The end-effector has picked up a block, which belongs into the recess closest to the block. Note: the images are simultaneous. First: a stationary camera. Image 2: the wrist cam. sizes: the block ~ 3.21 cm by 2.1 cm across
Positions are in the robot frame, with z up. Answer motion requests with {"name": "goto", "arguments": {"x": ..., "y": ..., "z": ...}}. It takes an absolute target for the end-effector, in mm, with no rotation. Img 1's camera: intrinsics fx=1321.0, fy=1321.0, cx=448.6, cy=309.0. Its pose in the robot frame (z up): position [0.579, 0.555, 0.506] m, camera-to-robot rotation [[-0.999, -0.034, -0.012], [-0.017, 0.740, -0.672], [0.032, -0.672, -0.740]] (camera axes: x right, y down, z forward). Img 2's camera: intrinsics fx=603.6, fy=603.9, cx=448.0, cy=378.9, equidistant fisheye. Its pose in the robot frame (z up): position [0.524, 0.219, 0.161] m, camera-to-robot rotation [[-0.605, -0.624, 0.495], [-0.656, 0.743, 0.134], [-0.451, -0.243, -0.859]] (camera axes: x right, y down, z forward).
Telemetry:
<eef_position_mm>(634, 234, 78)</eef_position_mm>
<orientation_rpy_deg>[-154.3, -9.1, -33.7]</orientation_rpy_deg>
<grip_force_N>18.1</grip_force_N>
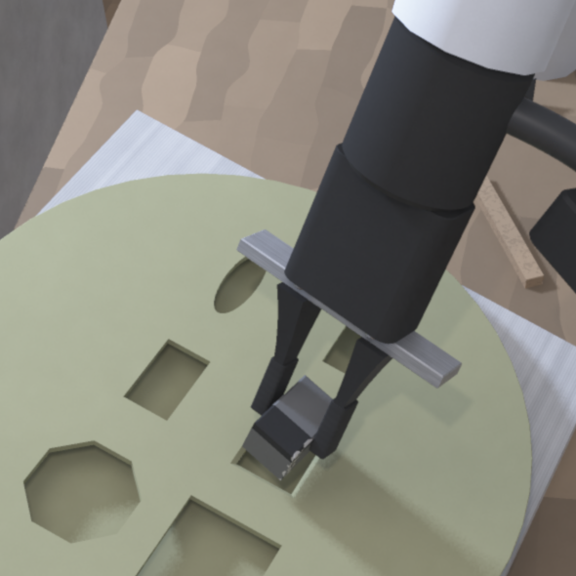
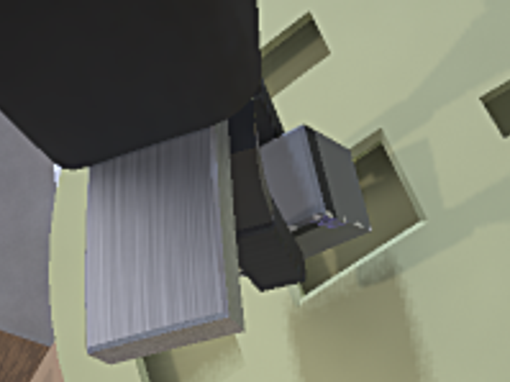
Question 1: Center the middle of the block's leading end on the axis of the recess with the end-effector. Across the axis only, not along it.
{"name": "goto", "arguments": {"x": 633, "y": 231, "z": 78}}

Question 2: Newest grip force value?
18.1 N

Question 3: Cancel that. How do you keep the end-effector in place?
{"name": "goto", "arguments": {"x": 634, "y": 234, "z": 78}}
